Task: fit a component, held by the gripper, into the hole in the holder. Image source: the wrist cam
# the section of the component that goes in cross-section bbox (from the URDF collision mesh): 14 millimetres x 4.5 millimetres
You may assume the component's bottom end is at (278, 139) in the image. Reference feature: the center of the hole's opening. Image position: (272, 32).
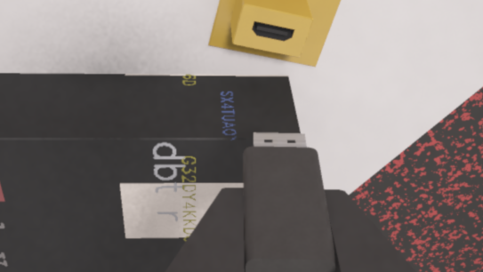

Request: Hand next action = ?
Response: Tilt the component's back end 2 degrees right and 5 degrees away from the camera, pivoting on its leading end. Twist it 13 degrees clockwise, as seen from its back end. Move the component 4.1 mm right and 1.1 mm away from the camera. Then push it straight in.
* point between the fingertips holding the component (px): (282, 195)
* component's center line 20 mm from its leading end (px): (282, 183)
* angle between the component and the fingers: 0 degrees
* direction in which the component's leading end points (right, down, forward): [0.00, -0.59, 0.81]
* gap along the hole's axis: 61.8 mm
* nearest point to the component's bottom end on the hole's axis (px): (293, 139)
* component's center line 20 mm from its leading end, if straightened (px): (286, 188)
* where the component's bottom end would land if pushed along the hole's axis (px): (260, 31)
